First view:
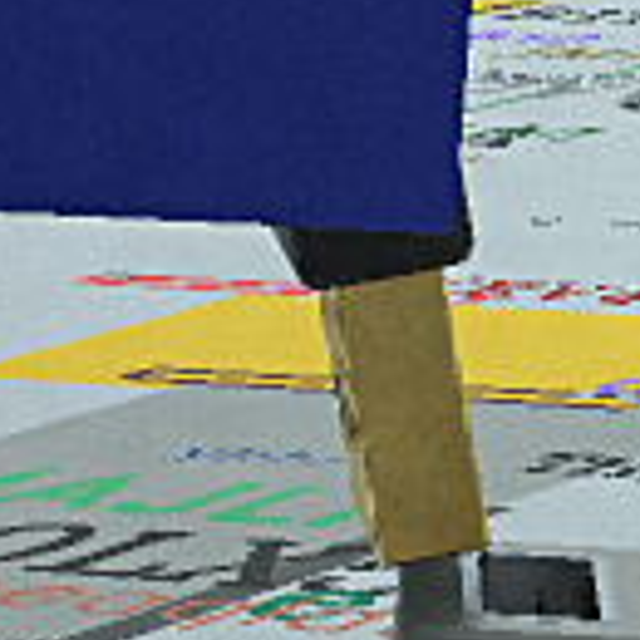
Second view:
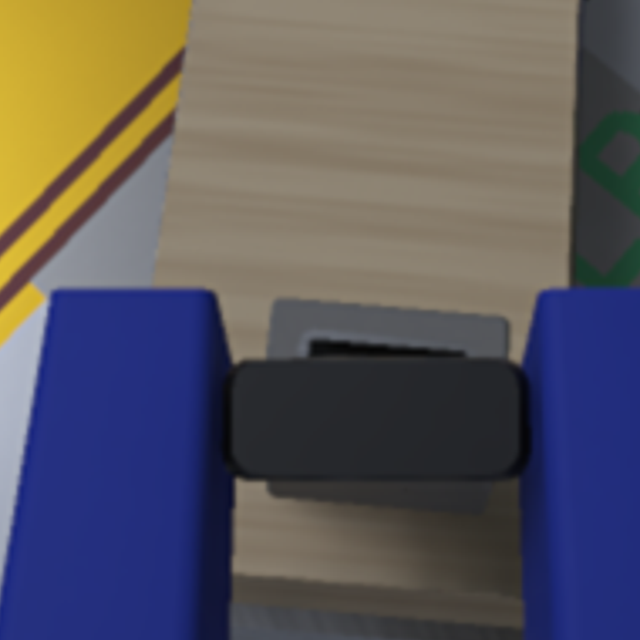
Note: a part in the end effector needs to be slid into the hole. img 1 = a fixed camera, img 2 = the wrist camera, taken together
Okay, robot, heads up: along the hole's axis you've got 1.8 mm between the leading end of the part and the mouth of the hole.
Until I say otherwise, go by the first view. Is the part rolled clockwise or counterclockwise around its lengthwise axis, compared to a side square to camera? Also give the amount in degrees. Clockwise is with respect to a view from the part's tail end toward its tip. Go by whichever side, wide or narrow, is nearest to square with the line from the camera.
Counterclockwise, 3°

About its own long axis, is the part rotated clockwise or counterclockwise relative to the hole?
Counterclockwise

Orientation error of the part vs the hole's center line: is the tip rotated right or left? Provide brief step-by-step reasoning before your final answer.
Tip at (424, 534)
10 mm back along its center line: (381, 297)
If it were straight, that would be at (442, 294)
The difference has a component of 60.4 px left
At about 24.7 px/mm, that's 60.4 / 24.7 = 2.4 mm
Its tail end leans asin(2.4 / 10) = 14° that way, so its tip points right
So: Right
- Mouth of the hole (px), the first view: (538, 586)
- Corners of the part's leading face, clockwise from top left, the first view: (357, 519), (464, 499), (493, 549), (382, 571)
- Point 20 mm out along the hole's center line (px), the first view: (576, 106)
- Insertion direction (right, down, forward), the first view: [-0.09, 0.99, 0.11]
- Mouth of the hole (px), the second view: (386, 374)
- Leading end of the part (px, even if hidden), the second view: (379, 429)
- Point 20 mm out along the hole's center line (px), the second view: (393, 286)
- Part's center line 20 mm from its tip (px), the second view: (377, 423)
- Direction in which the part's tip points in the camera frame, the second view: [0.01, 0.22, 0.97]
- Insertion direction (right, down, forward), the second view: [-0.02, 0.45, 0.89]
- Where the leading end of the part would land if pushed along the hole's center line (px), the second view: (379, 436)
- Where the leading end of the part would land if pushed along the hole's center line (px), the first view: (420, 578)

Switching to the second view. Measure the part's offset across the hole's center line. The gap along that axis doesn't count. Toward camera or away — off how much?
4.8 mm toward the camera.
